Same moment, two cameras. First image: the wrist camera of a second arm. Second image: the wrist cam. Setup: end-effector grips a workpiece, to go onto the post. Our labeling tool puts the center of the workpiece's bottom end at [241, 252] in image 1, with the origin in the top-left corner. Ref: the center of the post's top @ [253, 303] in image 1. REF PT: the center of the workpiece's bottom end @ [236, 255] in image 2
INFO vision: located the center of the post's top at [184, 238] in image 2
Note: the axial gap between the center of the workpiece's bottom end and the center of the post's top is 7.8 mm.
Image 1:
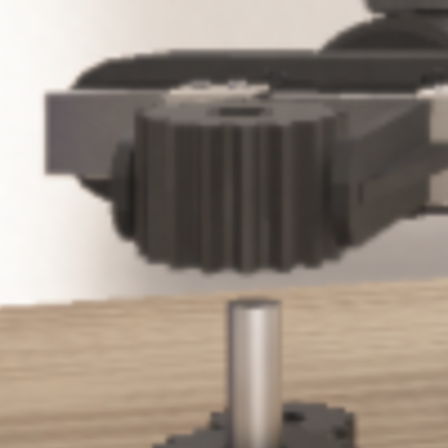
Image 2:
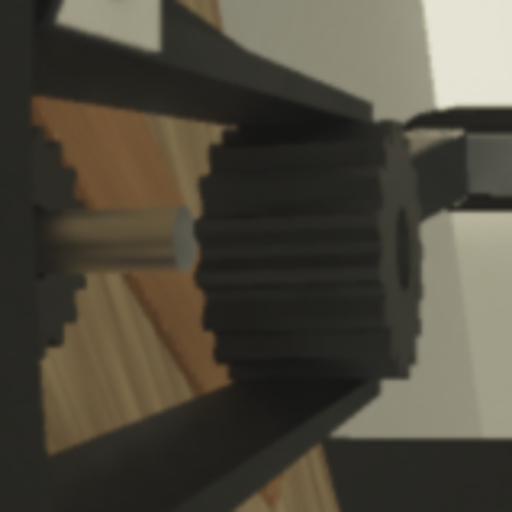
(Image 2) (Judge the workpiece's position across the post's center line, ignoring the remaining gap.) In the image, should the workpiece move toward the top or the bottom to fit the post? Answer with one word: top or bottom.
top
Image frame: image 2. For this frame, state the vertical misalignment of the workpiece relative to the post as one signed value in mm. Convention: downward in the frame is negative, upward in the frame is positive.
-2.3 mm
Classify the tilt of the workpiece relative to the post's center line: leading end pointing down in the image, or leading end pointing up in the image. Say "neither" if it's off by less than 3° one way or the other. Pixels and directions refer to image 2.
neither
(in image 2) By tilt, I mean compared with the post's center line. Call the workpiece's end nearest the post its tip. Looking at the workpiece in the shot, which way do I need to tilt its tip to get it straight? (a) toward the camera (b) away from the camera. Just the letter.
b
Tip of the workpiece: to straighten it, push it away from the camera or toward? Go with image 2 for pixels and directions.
Away
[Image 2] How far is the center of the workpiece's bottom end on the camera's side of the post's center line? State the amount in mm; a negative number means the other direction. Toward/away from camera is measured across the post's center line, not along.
1.1
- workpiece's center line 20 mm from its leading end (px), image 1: [240, 128]
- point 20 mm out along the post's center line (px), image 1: [253, 177]
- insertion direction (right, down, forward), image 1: [0.00, 1.00, 0.06]
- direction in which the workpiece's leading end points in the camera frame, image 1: [0.00, 0.99, 0.11]
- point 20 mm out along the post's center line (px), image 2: [325, 235]
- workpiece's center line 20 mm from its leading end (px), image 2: [383, 250]
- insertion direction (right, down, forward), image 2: [-0.99, 0.02, 0.10]
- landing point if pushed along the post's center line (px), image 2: [182, 256]
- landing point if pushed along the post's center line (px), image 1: [241, 301]
